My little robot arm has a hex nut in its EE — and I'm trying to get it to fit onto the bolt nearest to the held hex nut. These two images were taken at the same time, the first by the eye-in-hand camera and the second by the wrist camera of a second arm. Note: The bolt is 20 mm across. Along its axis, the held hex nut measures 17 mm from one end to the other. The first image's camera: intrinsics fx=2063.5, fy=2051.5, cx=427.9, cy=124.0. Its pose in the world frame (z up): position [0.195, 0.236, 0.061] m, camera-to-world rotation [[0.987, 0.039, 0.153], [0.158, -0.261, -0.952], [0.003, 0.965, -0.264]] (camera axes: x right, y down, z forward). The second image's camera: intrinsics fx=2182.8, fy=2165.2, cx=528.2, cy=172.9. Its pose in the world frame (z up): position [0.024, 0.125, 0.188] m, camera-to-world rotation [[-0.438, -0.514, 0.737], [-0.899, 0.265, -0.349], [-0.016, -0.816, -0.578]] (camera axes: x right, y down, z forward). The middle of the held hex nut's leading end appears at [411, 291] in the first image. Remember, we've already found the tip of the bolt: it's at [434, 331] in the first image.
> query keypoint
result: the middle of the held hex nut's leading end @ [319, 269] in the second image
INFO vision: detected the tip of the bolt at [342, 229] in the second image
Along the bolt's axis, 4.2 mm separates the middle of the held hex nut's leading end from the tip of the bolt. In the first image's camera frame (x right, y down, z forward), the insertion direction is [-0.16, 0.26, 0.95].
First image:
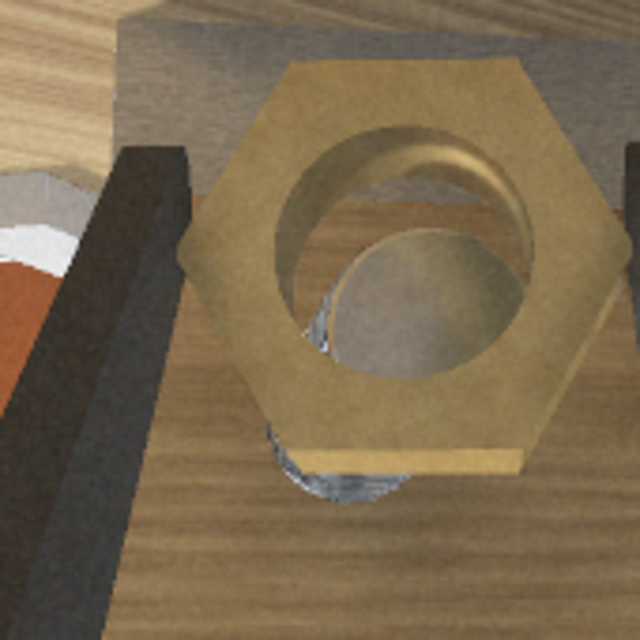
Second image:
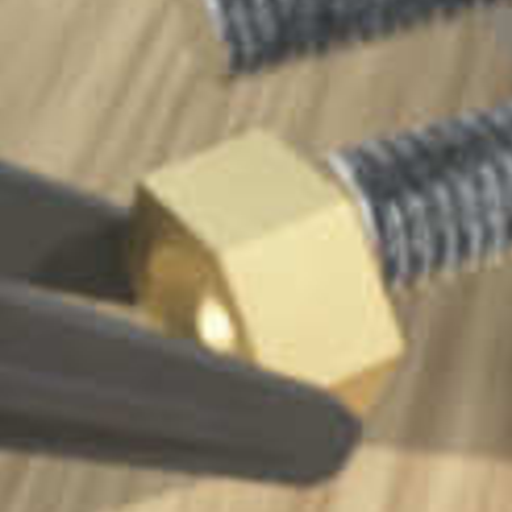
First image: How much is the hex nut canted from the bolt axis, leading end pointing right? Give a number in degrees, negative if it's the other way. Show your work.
Leading end at [411, 291]
10 mm back along its center line: [407, 267]
If it were straight, that would be at [429, 269]
The difference has a component of 21.9 px left
At about 11.89 px/mm, that's 21.9 / 11.89 = 1.8 mm
Its rear end leans asin(1.8 / 10) = 10° that way, so its leading end points right
So: 10
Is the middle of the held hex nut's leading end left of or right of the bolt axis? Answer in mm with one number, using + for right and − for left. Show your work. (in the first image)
Leading end at [411, 291], bolt at [434, 331]
Gap along the axis ≈ 4.2 mm
Pushed straight on, it lands at [404, 299]
Its miss has a component of 29.9 px left
Scale that way ≈ 11.02 px/mm
Offset = 29.9 / 11.02 = 2.7 mm
So: -2.7
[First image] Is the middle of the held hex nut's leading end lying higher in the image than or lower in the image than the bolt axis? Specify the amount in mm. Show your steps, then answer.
Leading end at [411, 291], bolt at [434, 331]
Gap along the axis ≈ 4.2 mm
Pushed straight on, it lands at [404, 299]
Its miss has a component of 30.5 px up in the image
Scale that way ≈ 10.96 px/mm
Offset = 30.5 / 10.96 = 2.8 mm
So: higher, 2.8 mm
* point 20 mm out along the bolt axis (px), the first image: [474, 290]
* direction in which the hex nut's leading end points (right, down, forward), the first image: [0.03, 0.27, 0.96]
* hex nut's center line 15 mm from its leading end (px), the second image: [209, 319]
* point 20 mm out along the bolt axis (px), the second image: [183, 276]
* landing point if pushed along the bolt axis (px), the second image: [352, 260]
